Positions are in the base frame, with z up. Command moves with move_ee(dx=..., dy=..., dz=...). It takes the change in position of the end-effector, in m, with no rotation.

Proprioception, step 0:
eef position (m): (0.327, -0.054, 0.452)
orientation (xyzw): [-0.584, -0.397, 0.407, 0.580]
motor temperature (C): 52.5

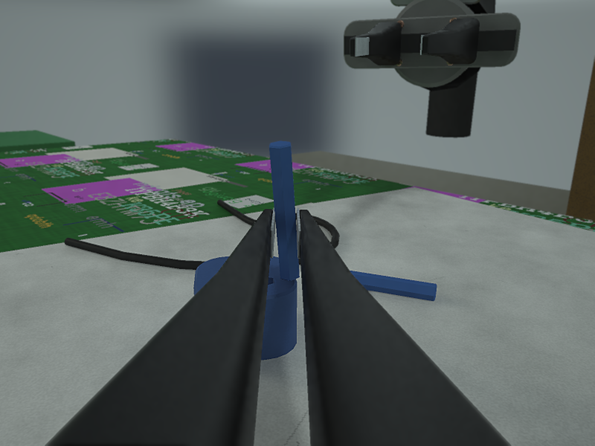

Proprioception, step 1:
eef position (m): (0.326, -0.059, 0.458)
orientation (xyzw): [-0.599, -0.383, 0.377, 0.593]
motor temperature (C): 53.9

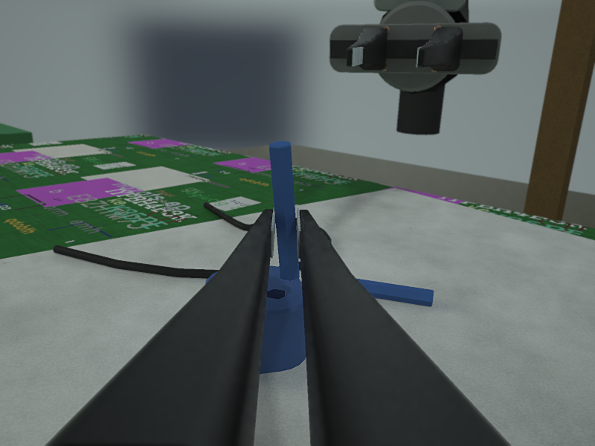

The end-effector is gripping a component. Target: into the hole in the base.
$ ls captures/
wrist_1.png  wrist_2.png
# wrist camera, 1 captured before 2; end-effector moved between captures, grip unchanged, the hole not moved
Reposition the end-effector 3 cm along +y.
move_ee(dx=0.000, dy=0.030, dz=0.000)
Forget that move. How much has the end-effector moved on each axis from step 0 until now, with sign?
(-0.001, -0.005, 0.006)
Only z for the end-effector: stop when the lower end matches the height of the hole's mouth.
move_ee(dx=0.000, dy=0.000, dz=-0.007)
